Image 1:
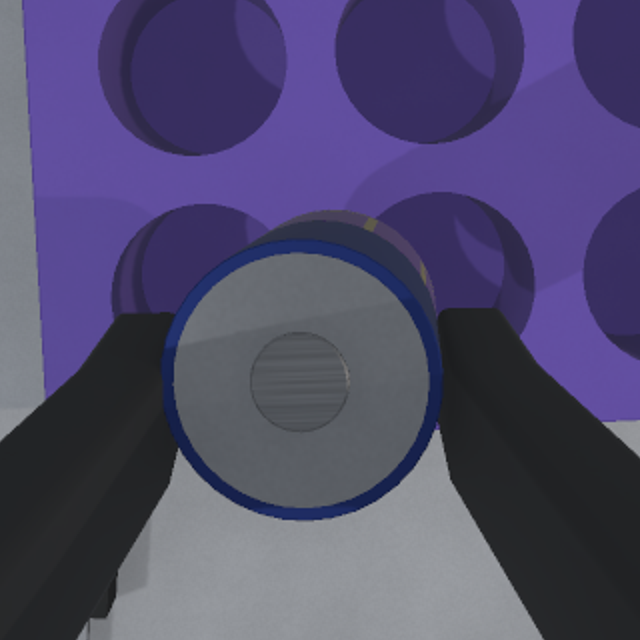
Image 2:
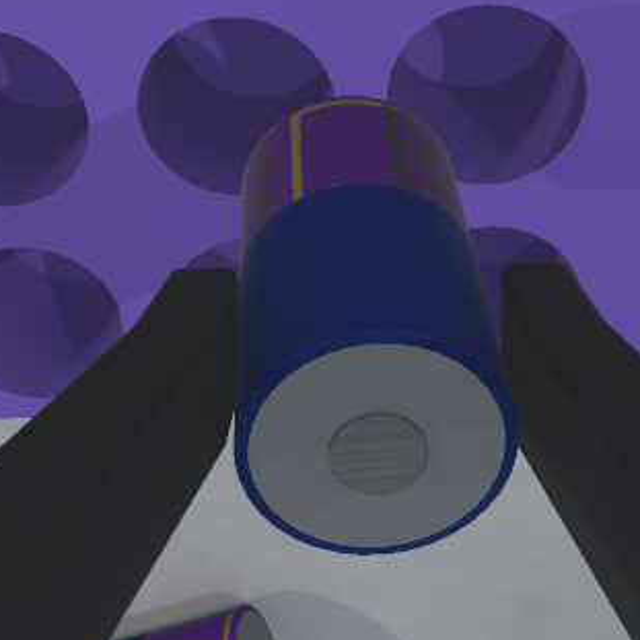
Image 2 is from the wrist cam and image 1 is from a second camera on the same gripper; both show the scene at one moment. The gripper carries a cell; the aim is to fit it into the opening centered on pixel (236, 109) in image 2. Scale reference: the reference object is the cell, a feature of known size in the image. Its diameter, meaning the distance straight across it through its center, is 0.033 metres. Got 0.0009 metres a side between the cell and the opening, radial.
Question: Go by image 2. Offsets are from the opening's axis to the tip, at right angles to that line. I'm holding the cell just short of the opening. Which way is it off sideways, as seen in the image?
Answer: Right.
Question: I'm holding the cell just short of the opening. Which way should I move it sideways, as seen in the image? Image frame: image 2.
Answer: Left.
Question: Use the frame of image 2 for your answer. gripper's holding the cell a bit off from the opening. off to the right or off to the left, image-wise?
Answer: to the right
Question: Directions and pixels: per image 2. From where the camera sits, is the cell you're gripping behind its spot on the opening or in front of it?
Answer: In front
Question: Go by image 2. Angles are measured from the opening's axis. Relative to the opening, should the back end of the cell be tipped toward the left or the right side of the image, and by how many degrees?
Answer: Toward the left side, 4.0 degrees
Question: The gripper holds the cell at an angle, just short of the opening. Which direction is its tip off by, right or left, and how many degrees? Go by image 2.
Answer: Left, 4.0 degrees
